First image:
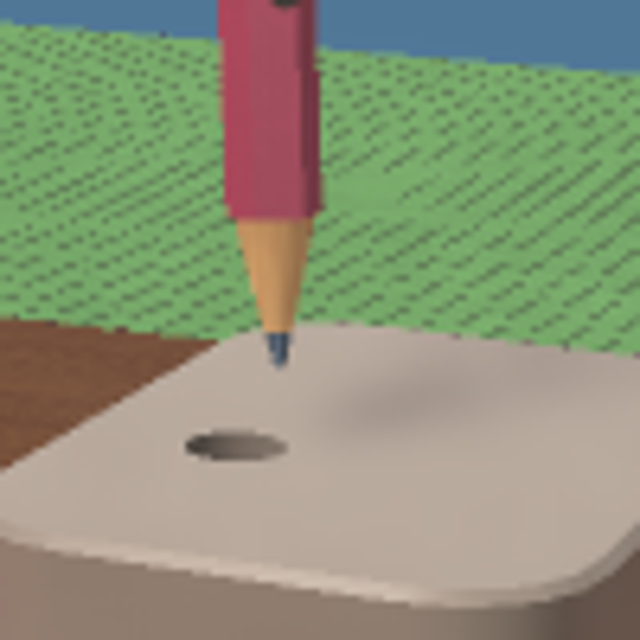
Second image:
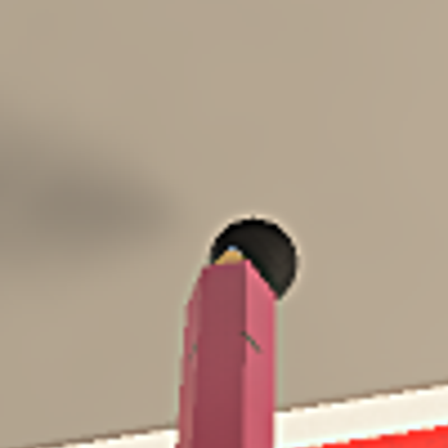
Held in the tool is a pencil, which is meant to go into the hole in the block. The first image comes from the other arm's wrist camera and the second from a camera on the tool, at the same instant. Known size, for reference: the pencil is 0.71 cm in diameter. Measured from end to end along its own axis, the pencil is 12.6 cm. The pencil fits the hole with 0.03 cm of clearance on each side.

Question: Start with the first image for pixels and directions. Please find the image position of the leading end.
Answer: [279, 368]
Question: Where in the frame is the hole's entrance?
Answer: [235, 446]
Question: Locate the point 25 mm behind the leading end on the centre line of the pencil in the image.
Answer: [268, 29]
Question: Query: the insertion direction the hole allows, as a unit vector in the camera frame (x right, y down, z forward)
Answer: [-0.01, 0.95, 0.32]
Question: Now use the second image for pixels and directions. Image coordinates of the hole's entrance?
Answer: [252, 263]
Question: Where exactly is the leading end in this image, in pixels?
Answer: [232, 251]
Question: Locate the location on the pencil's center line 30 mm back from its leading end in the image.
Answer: [227, 390]
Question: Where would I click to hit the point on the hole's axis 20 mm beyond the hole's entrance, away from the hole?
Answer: [257, 331]
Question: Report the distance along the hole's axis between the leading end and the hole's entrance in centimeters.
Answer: 0.60 cm
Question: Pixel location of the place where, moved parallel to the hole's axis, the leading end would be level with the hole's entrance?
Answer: [231, 232]
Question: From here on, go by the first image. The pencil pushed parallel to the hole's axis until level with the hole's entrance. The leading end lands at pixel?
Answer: [278, 446]
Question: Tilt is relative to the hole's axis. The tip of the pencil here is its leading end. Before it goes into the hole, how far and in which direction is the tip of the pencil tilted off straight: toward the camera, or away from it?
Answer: 3° toward the camera
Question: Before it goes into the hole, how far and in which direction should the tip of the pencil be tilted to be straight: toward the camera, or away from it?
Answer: 3° away from the camera
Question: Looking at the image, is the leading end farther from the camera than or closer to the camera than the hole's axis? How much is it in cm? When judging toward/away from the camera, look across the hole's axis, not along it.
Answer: Farther, 0.02 cm
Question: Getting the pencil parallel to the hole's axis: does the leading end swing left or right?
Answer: Left
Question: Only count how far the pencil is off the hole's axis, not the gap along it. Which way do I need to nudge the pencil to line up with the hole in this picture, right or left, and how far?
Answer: Left, 3.2 mm
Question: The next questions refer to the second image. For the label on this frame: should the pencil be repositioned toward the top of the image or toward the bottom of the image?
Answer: Bottom
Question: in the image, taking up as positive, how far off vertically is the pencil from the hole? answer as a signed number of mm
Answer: +2.6 mm
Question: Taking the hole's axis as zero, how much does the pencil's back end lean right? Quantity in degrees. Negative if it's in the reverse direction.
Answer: -1
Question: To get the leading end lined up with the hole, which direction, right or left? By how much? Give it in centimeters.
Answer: Right, 0.18 cm
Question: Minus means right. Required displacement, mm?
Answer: -1.8 mm
